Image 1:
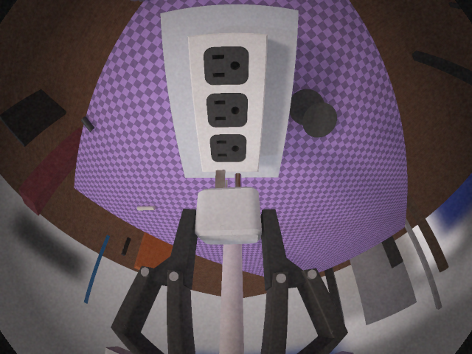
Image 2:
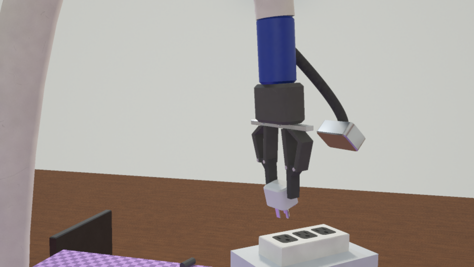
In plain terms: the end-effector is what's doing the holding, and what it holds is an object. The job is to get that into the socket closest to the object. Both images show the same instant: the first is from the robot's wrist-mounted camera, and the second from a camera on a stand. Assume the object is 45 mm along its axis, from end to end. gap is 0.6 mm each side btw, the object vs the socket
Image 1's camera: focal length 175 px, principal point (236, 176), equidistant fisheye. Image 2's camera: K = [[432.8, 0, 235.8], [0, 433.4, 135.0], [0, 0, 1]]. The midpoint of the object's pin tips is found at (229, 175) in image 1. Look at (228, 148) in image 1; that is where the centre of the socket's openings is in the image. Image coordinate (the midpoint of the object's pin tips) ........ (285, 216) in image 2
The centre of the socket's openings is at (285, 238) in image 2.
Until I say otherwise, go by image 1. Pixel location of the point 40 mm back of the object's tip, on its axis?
(229, 231)
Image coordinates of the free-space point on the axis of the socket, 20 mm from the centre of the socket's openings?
(227, 163)
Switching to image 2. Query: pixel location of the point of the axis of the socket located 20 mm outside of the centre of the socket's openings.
(285, 223)
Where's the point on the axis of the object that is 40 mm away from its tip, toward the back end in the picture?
(279, 188)
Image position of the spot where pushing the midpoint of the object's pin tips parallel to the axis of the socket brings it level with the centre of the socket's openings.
(284, 239)
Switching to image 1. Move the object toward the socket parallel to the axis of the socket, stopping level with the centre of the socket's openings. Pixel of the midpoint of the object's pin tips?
(230, 151)
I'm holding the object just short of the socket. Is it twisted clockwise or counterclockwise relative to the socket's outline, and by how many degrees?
Counterclockwise, 5.1 degrees.
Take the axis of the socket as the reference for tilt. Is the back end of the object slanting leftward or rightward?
It slants rightward.
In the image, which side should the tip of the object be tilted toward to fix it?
Right
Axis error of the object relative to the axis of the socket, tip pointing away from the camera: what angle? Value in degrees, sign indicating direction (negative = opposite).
-15.7
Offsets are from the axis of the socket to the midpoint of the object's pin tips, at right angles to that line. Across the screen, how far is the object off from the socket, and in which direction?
2 mm to the right
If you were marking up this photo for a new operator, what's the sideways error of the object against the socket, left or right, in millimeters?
Right, 2 mm
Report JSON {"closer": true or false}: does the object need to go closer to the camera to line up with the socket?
{"closer": true}
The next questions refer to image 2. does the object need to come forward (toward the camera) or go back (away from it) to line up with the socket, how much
back, 3 mm
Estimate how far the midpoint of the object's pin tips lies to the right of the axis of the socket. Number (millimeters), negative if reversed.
-1
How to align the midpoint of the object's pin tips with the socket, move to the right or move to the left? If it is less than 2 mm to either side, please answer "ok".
ok
